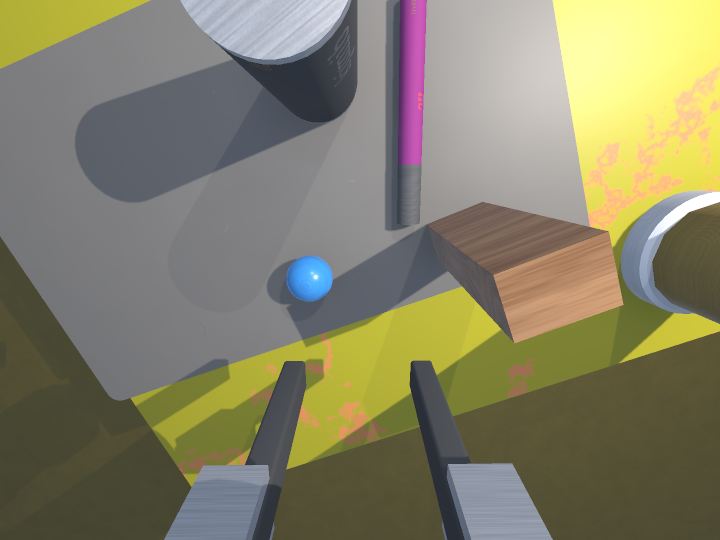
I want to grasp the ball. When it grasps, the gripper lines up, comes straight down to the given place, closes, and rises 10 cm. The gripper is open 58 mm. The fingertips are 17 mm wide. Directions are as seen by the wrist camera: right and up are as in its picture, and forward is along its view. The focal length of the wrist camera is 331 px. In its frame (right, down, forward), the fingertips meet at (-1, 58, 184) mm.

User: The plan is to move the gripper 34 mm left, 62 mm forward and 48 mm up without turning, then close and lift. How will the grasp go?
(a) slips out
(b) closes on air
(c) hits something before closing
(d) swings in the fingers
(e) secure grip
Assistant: e

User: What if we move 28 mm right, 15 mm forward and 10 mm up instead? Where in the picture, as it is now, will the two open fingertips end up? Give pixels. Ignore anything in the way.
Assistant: (356, 349) and (452, 349)

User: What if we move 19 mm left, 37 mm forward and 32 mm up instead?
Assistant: (286, 308) and (372, 308)

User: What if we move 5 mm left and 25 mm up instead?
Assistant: (297, 329) and (401, 329)

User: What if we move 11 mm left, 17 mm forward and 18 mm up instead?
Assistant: (292, 336) and (387, 336)

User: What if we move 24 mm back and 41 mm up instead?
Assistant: (297, 305) and (417, 305)

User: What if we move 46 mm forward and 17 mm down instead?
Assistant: (316, 378) and (400, 378)

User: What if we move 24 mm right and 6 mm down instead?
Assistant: (348, 385) and (452, 384)
